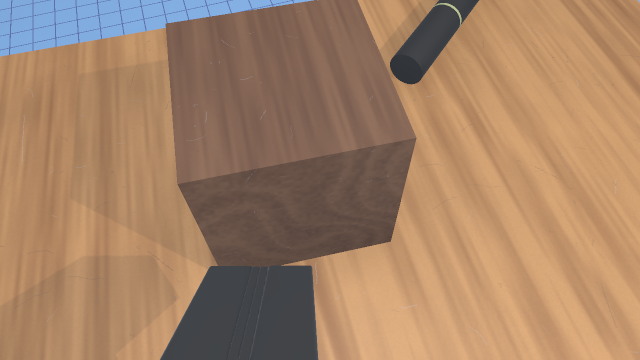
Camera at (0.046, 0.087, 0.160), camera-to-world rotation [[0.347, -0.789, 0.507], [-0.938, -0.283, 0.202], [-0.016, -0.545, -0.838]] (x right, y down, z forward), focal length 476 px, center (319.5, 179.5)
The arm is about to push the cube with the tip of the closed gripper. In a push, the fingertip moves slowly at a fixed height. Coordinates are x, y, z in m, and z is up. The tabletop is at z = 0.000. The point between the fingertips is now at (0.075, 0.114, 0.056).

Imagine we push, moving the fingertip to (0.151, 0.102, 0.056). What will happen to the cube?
It slides, and turns counterclockwise by about 35° (seen from above).

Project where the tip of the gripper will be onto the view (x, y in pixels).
(402, 77)

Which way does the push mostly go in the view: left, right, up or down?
up

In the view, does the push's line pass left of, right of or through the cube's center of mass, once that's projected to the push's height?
Right of it
